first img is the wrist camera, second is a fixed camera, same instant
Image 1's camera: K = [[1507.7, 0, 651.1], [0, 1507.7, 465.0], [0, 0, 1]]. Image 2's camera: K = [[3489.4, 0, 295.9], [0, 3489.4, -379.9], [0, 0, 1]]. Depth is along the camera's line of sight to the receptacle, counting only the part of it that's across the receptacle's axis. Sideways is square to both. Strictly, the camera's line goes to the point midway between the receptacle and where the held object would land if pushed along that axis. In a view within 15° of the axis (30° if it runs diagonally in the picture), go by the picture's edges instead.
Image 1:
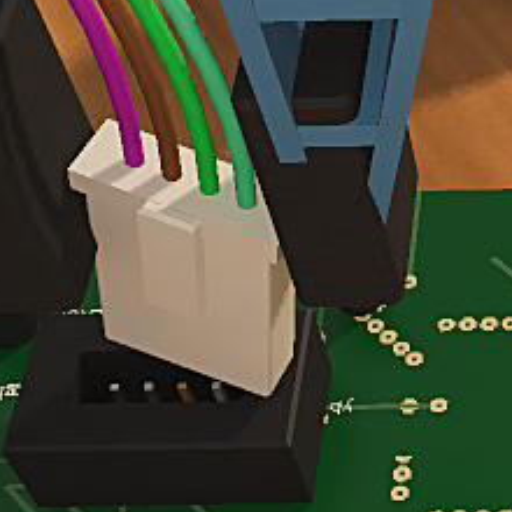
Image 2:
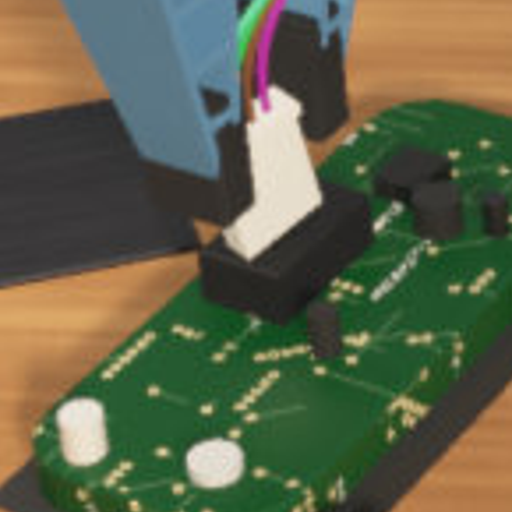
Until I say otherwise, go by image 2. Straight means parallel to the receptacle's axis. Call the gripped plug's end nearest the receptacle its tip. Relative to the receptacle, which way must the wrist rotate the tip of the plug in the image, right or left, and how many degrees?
Left, 8 degrees

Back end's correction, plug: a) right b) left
a

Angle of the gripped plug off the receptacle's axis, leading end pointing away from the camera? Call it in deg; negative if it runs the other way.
11

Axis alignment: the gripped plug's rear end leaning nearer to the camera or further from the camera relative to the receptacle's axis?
Nearer

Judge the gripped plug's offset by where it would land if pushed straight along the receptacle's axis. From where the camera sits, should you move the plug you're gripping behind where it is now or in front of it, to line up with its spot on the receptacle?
Behind
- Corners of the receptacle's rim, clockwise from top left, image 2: (240, 241), (296, 190), (327, 199), (271, 251)
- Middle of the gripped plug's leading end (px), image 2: (275, 223)
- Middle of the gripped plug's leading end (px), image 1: (200, 346)

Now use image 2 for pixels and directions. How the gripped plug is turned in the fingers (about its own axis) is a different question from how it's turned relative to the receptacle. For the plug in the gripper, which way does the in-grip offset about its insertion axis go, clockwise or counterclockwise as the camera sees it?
clockwise

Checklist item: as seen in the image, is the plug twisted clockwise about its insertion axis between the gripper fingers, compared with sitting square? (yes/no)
Yes
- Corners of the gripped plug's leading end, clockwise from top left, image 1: (134, 293), (295, 353), (268, 400), (103, 338)
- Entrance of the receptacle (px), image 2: (284, 220)
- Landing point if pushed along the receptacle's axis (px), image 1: (207, 363)

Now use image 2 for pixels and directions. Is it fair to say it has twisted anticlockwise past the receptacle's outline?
No
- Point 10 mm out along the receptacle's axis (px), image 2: (278, 164)
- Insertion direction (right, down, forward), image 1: [0.03, 0.56, 0.83]
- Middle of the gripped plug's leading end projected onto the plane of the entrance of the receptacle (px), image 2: (276, 236)
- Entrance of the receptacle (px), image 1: (160, 375)
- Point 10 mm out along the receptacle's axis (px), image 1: (123, 301)
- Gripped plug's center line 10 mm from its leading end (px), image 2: (260, 176)

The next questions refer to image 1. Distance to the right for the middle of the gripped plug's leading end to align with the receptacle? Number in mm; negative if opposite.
-4.1
